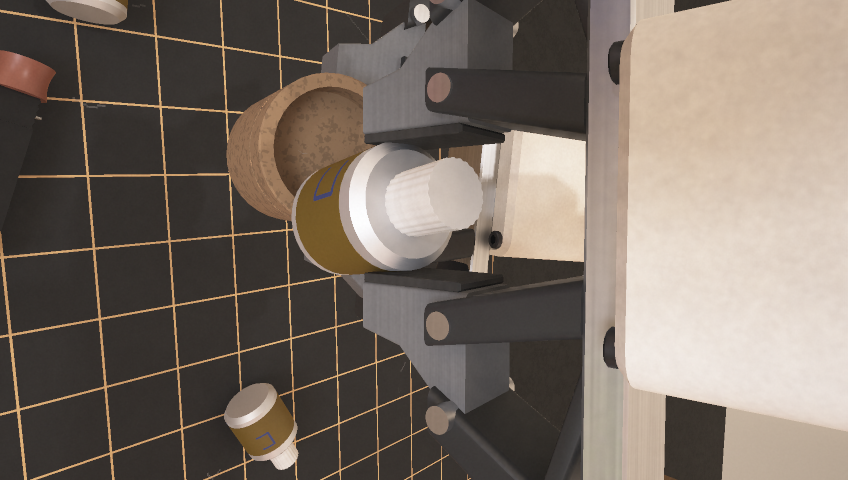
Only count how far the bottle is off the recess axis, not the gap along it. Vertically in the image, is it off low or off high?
Low
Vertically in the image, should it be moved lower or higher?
Higher
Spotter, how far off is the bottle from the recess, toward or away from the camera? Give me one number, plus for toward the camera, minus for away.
+2 mm
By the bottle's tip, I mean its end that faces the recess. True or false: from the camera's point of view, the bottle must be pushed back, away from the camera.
True
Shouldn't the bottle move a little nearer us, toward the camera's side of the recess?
No
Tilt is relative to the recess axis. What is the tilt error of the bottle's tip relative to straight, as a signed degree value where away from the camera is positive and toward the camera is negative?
-7°
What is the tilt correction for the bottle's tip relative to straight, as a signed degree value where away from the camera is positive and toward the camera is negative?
+7°
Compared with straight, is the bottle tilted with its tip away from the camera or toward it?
It's tilted with its tip toward the camera.
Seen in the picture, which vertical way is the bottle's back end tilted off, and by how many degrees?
Up, 9°
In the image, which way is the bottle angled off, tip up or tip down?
Tip down
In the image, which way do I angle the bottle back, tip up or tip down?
Tip up
